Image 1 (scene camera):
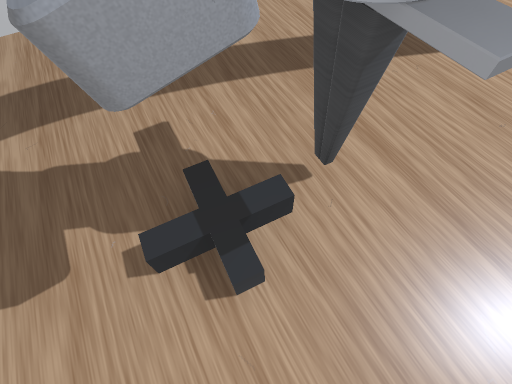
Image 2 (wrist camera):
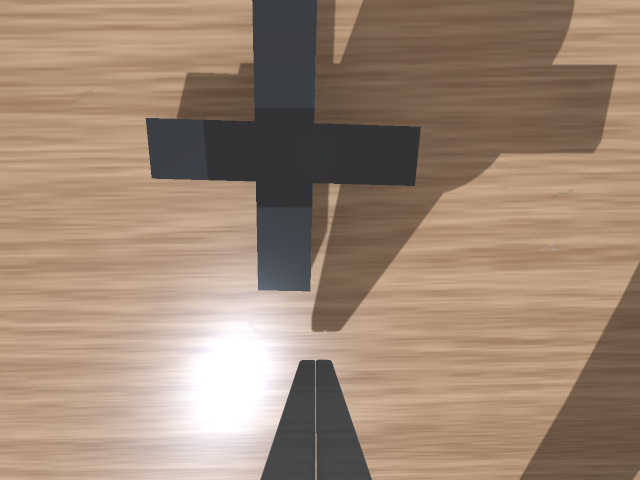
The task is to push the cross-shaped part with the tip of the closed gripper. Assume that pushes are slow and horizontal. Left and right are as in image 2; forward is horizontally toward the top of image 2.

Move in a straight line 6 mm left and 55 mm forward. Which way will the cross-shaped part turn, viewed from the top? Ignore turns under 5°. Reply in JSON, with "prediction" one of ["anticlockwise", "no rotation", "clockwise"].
{"prediction": "no rotation"}

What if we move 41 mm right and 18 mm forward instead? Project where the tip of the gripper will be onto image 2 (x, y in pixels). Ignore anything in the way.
[428, 321]

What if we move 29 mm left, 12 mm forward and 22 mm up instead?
[218, 376]
